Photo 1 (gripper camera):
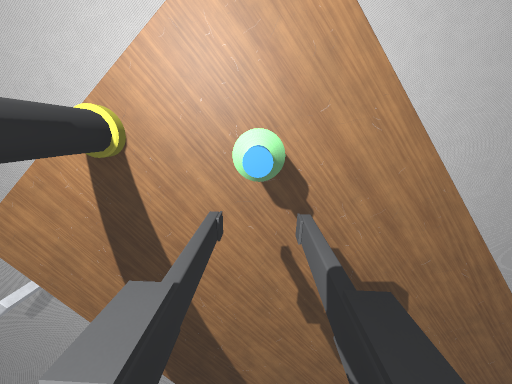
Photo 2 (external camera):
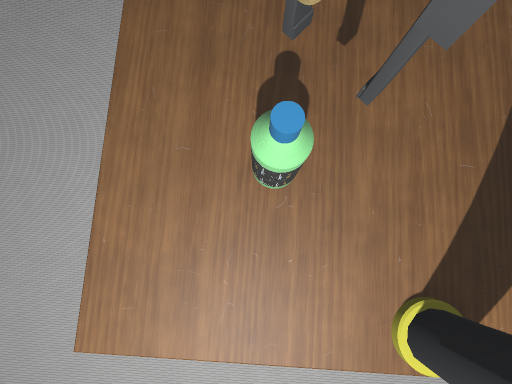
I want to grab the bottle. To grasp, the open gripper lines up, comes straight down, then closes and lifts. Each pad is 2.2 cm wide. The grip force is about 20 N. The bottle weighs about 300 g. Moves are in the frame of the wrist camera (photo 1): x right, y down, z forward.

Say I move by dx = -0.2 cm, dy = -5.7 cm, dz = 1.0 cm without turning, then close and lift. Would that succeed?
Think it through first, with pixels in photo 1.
Open fingertips: (222, 159) and (292, 161)
Their height above the table: 16.7 cm
Way in: clear.
The fingers overlap it by 0.8 cm from their tips.
Width at the pads: 2.7 cm
Once gripped, the pads press on it head-on.
Weight: about 300 g
Center of mass: (259, 152), 0.1 cm horizontally from the middle of where it's gripped
The pads can hold that.
Answer: Yes.
